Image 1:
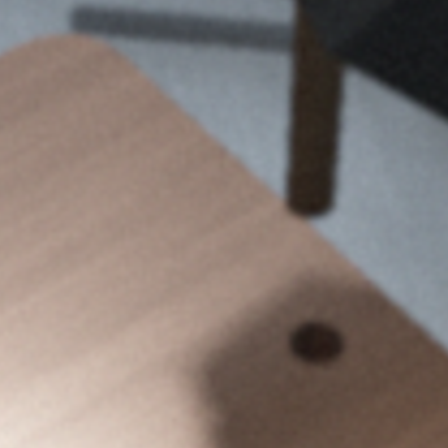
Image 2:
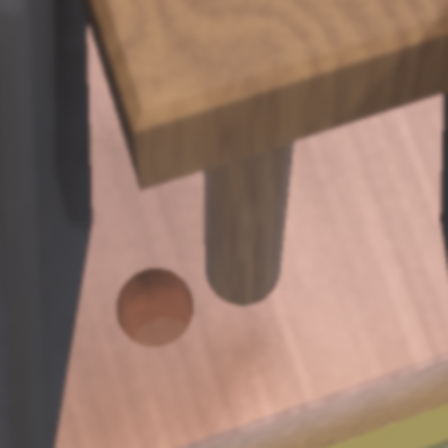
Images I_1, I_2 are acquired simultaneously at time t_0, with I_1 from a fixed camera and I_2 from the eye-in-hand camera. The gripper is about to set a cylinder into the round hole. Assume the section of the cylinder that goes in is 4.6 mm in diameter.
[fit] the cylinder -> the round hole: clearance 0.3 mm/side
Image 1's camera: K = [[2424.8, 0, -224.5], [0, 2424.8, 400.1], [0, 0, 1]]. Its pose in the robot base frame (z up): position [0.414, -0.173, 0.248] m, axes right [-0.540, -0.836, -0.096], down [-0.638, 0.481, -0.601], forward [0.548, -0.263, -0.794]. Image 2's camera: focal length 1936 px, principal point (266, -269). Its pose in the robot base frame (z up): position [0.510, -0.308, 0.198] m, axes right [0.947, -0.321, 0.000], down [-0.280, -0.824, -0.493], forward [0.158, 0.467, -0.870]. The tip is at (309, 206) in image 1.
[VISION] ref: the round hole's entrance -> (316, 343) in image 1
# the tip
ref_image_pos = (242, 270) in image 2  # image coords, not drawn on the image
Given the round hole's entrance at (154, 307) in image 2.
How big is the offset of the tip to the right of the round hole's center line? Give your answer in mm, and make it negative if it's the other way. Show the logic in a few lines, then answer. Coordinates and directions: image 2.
Tip at (242, 270), round hole at (154, 307)
Gap along the axis ≈ 12.4 mm
Pushed straight in, it lands at (244, 317)
Its miss has a component of 90.2 px right
Scale that way ≈ 15.15 px/mm
Offset = 90.2 / 15.15 = 6.0 mm
Answer: 6.0
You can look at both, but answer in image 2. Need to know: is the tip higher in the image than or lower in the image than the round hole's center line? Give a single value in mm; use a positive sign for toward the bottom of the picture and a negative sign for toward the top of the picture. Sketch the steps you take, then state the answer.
Tip at (242, 270), round hole at (154, 307)
Gap along the axis ≈ 12.4 mm
Pushed straight in, it lands at (244, 317)
Its miss has a component of 10.6 px toward the bottom of the picture
Scale that way ≈ 15.42 px/mm
Offset = 10.6 / 15.42 = 0.7 mm
Answer: 0.7
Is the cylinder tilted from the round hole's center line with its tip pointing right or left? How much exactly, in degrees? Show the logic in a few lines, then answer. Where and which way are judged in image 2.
Tip at (242, 270)
30 mm back along its center line: (250, 91)
If it were straight, that would be at (236, 109)
The difference has a component of 14.6 px right
At about 21.29 px/mm, that's 14.6 / 21.29 = 0.7 mm
Its upper end leans asin(0.7 / 30) = 1° that way, so its tip points left
Answer: Left, 1°
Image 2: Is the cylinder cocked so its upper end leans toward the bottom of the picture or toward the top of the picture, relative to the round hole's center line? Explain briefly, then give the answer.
Tip at (242, 270)
30 mm back along its center line: (250, 91)
If it were straight, that would be at (236, 109)
The difference has a component of 18.3 px toward the top of the picture
At about 20.53 px/mm, that's 18.3 / 20.53 = 0.9 mm
Its upper end leans asin(0.9 / 30) = 2° that way, so its tip points toward the bottom of the picture
Answer: Up
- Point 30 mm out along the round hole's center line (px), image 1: (345, 118)
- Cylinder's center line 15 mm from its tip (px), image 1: (317, 87)
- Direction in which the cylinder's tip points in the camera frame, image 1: [0.13, 0.61, 0.78]
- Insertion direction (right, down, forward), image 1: [0.10, 0.60, 0.79]
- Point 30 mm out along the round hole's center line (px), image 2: (126, 173)
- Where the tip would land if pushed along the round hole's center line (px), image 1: (299, 294)
